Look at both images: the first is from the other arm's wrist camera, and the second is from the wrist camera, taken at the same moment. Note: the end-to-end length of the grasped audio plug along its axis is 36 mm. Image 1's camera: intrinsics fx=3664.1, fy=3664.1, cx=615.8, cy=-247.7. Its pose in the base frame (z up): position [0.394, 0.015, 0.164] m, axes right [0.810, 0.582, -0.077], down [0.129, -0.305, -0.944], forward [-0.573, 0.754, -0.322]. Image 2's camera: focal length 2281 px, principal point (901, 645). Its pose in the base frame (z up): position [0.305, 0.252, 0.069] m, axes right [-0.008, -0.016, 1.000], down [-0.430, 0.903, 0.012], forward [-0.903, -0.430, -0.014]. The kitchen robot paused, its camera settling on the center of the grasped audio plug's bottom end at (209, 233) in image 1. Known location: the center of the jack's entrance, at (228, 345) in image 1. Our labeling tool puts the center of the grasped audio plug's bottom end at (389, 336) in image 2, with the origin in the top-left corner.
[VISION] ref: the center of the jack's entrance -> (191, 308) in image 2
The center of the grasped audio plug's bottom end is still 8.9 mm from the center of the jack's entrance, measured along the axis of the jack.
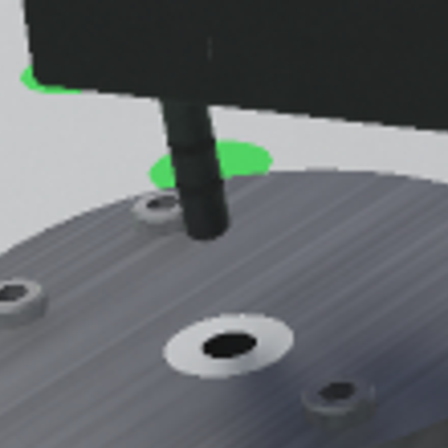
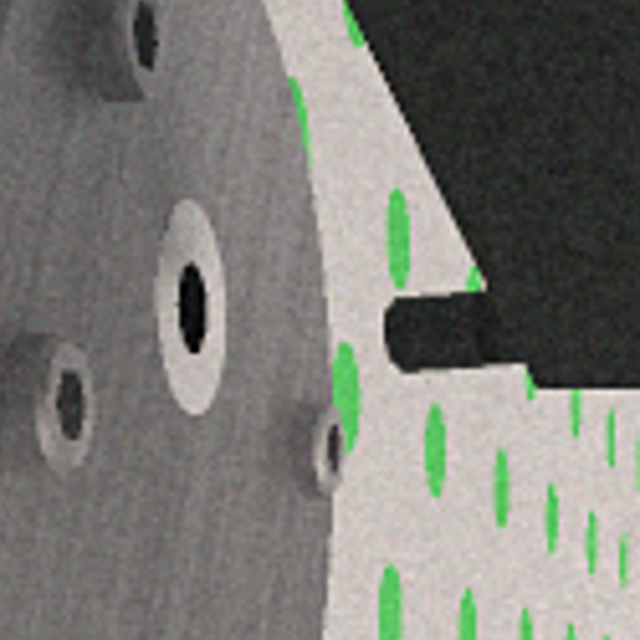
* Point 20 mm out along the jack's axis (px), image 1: (198, 104)
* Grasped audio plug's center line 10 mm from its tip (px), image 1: (186, 117)
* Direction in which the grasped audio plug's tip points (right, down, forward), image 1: [0.12, 0.91, 0.41]
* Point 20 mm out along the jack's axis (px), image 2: (627, 312)
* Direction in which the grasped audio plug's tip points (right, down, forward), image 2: [-1.00, 0.09, -0.01]
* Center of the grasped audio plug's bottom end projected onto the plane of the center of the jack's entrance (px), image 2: (197, 334)
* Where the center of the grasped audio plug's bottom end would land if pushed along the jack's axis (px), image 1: (222, 338)
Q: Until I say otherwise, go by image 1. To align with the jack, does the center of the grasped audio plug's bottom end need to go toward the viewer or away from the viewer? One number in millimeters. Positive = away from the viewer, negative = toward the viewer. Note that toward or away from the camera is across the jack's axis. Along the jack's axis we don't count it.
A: -1.3
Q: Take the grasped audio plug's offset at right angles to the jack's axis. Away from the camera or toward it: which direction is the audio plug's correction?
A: Toward the camera.
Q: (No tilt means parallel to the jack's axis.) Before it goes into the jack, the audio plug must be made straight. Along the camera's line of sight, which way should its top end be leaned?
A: Away from the camera
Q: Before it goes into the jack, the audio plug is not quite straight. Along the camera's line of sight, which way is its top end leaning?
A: Toward the camera
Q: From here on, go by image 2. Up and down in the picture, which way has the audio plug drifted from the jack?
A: Down
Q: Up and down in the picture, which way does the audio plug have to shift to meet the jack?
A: Up
